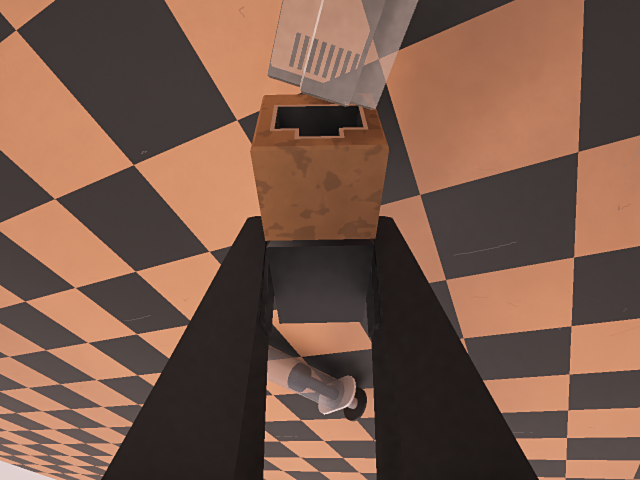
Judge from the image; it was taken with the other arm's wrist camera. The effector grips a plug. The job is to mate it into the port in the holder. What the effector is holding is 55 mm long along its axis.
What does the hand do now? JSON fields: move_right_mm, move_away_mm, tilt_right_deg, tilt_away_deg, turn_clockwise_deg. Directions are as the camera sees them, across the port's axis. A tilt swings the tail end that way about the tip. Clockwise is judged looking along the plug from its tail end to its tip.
{"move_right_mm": -0.3, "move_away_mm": 7.4, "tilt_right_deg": -18, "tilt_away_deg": -9, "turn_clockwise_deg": 1}
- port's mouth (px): (318, 116)
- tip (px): (320, 87)
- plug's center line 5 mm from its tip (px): (335, 37)
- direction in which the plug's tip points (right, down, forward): [-0.30, 0.78, 0.55]
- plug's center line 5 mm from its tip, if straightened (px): (320, 36)
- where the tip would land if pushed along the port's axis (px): (320, 143)
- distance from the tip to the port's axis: 7.4 mm
